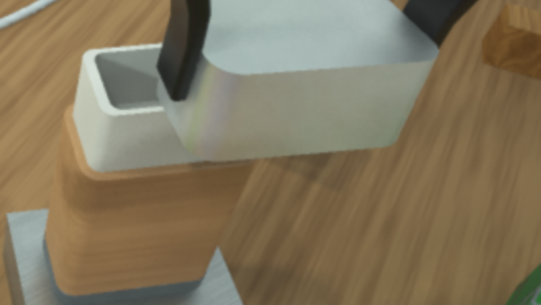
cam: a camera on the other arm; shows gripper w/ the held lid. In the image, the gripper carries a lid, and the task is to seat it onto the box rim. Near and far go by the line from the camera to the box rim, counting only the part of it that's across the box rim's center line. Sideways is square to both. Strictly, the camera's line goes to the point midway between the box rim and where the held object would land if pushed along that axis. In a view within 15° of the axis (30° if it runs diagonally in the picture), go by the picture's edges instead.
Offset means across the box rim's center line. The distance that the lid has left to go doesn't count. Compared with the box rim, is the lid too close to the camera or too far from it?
Too close

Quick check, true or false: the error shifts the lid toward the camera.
True

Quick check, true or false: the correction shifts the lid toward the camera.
False

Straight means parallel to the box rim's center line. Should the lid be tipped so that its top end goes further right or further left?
right

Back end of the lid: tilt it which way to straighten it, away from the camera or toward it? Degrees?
Toward the camera, 7°

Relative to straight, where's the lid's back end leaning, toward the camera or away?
It's leaning away from the camera.

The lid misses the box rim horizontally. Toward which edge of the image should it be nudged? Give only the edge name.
left

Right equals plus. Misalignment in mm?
23.3 mm

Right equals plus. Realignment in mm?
-23.3 mm
